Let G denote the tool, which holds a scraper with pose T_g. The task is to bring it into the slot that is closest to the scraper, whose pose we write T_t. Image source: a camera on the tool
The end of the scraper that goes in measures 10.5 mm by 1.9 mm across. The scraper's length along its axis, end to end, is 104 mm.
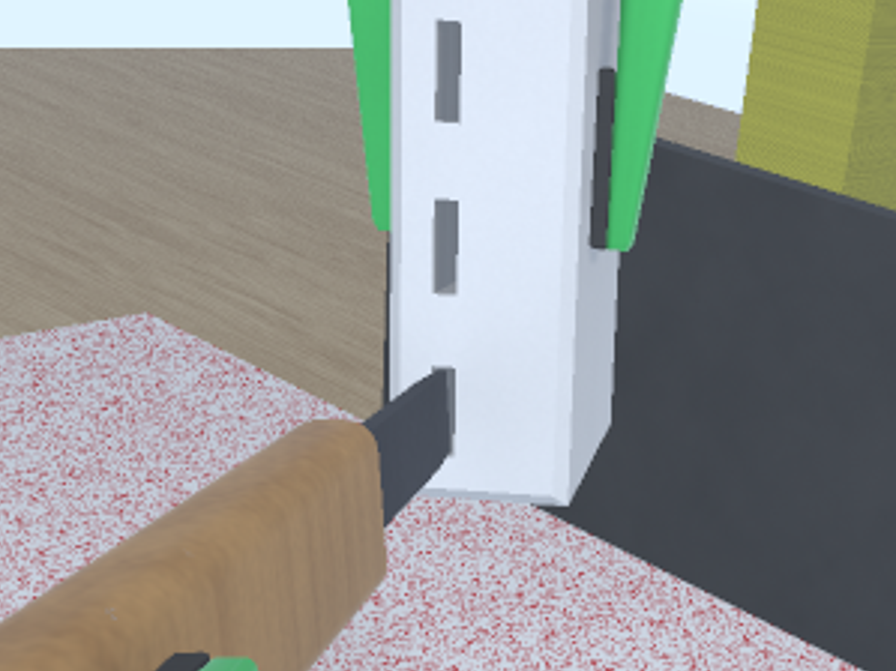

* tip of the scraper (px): [444, 410]
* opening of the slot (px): [443, 412]
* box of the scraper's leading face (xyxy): [438, 370, 451, 450]
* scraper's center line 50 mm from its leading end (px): [298, 544]
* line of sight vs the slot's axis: 19 degrees
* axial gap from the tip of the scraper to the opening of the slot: 4.4 mm
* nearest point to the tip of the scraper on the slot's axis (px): [434, 420]
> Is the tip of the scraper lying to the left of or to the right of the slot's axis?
right
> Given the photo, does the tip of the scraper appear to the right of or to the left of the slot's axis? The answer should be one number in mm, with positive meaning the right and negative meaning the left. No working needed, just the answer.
1.4
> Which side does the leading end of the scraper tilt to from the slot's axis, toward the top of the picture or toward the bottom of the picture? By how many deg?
0 degrees
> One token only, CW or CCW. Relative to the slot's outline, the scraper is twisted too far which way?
CCW
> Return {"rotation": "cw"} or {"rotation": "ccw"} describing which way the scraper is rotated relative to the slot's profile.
{"rotation": "ccw"}
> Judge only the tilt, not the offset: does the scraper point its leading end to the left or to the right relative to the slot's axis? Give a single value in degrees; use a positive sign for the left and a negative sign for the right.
0
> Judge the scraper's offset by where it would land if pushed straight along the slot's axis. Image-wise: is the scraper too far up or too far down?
Too far up
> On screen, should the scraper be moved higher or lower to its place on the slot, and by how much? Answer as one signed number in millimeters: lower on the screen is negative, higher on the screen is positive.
-1.2 mm
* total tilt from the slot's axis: 0 degrees
